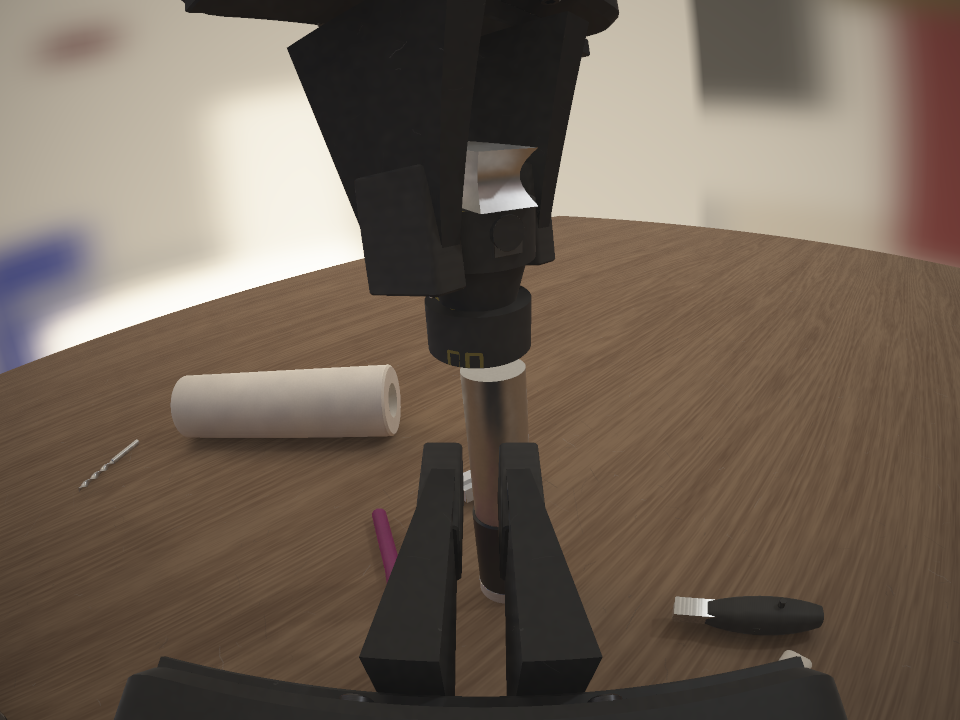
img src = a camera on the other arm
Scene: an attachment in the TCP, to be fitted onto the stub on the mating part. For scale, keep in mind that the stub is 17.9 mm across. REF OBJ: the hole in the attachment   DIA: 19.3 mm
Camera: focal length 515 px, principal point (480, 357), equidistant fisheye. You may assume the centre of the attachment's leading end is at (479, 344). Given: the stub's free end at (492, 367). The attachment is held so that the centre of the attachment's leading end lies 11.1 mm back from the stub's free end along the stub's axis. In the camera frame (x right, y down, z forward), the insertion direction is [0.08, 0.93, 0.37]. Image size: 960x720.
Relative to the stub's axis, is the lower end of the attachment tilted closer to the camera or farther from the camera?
Farther
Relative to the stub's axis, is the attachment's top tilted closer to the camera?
Yes
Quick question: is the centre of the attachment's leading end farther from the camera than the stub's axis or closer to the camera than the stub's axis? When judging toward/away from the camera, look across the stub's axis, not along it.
Closer
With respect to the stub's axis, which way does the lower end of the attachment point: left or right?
Left
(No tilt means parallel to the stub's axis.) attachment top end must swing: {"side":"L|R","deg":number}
{"side":"L","deg":2.3}
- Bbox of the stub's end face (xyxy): [459, 355, 525, 381]
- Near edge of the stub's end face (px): (494, 381)
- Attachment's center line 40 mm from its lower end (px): (473, 178)
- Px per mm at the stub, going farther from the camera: 1.4
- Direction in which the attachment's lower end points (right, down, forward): [0.04, 0.88, 0.47]
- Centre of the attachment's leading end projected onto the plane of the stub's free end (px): (483, 385)
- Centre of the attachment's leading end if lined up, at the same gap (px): (489, 329)
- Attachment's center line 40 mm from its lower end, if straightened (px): (465, 177)
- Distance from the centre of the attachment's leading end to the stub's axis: 11 mm
